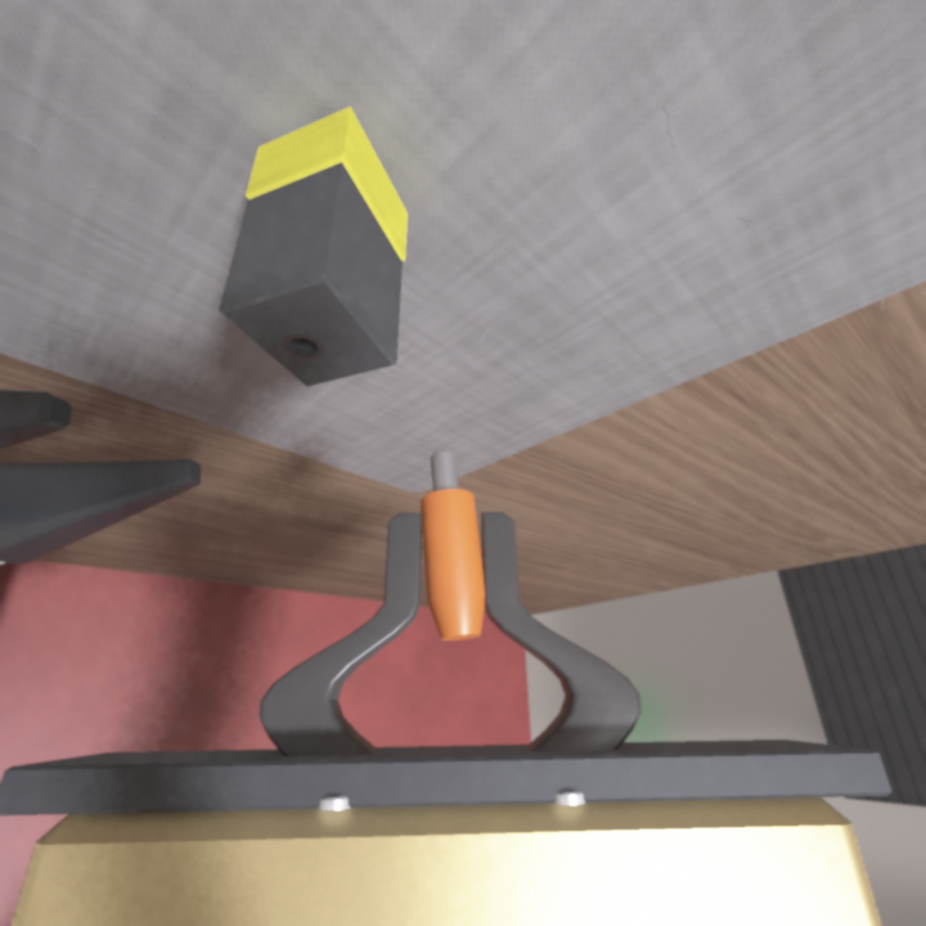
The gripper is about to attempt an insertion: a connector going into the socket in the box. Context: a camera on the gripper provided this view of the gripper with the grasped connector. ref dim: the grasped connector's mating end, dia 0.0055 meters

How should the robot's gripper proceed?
Tilt the connector's back end 5° to the left, pivoting on its tip. Shift the connector 31.5 mm to the left and 5.0 mm nearer to the camera. Then guide it straight in.
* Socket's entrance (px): [303, 347]
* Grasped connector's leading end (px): [442, 453]
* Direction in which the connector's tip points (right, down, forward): [-0.11, -0.89, 0.43]
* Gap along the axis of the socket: 20.7 mm
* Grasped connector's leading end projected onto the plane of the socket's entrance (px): [442, 376]
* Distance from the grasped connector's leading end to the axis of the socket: 31.9 mm
